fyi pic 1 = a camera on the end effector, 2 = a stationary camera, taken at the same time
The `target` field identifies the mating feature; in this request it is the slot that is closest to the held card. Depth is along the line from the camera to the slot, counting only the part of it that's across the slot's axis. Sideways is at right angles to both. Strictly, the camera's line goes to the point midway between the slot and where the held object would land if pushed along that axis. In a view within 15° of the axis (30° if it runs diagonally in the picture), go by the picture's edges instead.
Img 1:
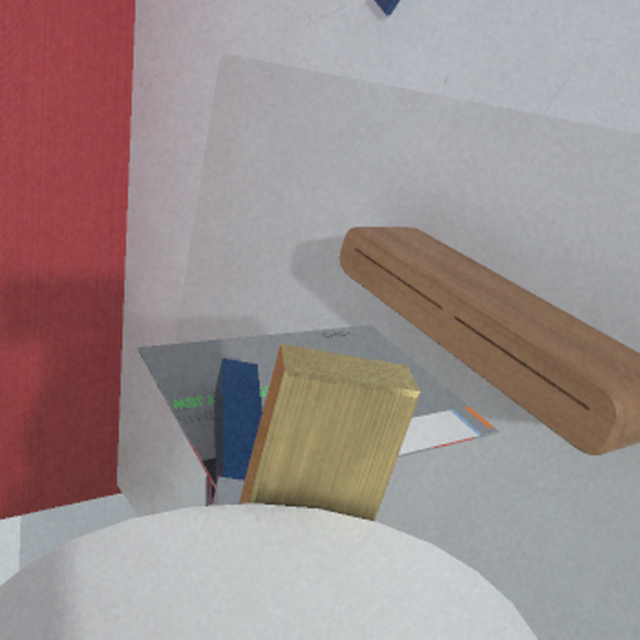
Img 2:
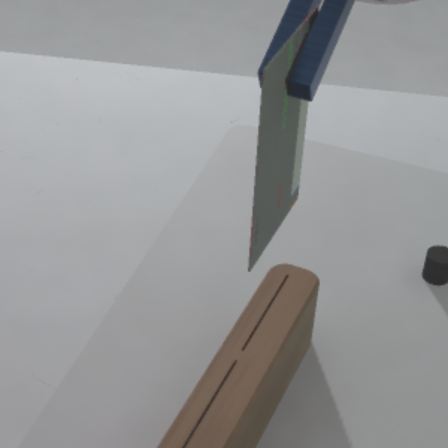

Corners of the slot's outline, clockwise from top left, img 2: (285, 275), (288, 276), (244, 349), (241, 348)
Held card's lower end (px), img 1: (427, 372)
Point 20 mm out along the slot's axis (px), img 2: (269, 275)
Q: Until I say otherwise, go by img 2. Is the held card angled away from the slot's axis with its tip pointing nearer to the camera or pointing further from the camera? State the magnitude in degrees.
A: 0 degrees
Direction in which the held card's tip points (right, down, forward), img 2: [-0.09, 0.72, 0.68]
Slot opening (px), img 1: (514, 358)
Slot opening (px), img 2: (266, 311)
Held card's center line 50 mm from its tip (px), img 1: (294, 393)
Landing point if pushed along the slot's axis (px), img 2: (266, 311)
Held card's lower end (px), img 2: (274, 233)
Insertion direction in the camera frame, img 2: [-0.09, 0.72, 0.68]
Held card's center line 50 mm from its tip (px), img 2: (284, 125)
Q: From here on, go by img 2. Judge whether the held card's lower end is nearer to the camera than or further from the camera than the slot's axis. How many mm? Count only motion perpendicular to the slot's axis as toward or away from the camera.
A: 0.0 mm
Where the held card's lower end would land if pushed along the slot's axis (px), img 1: (514, 358)
